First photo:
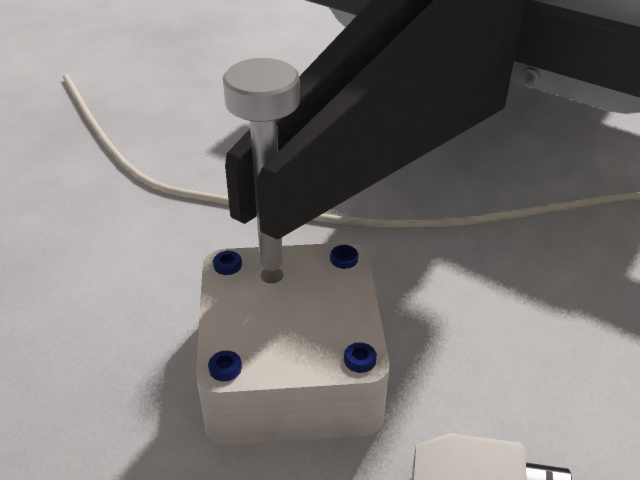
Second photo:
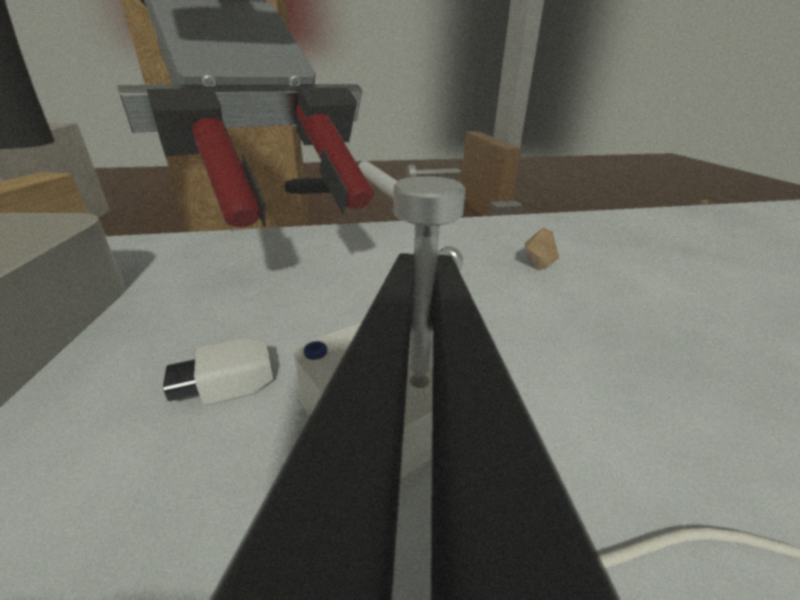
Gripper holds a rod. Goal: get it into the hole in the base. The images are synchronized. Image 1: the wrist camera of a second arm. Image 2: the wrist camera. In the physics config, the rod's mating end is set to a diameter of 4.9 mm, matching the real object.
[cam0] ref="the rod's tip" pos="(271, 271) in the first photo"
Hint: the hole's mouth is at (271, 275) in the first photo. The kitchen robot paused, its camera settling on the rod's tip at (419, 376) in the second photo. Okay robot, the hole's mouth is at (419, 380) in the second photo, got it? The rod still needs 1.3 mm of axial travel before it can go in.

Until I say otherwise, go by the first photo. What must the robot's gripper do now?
It's lined up and straight, so slide it straight in.
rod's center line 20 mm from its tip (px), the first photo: (267, 197)
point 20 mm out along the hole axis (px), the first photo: (267, 202)
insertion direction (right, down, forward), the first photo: [0.00, 0.75, 0.66]
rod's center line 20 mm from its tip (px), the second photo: (422, 307)
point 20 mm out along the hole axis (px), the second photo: (423, 312)
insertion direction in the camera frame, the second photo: [-0.01, 0.86, 0.52]
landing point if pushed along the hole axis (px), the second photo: (419, 380)
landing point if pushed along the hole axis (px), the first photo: (272, 275)
